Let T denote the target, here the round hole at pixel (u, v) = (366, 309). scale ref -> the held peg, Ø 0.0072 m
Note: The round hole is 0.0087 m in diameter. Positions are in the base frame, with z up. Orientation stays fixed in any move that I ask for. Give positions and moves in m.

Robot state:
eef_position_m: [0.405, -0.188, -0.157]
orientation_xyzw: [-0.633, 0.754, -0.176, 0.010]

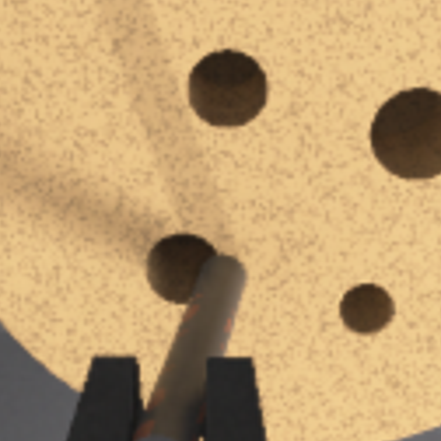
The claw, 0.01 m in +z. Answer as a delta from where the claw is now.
[0.000, 0.000, 0.010]
